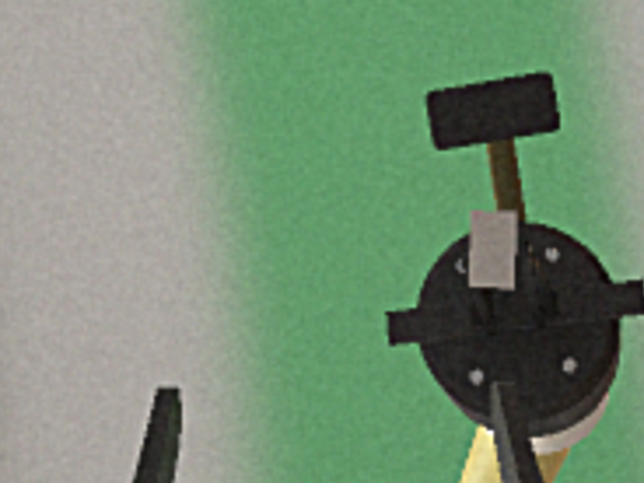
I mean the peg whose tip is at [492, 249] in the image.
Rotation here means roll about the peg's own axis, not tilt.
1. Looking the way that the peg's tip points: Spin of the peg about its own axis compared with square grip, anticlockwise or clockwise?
Anticlockwise
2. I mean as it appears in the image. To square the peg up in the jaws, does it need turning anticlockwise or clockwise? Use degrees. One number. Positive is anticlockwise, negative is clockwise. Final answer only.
11
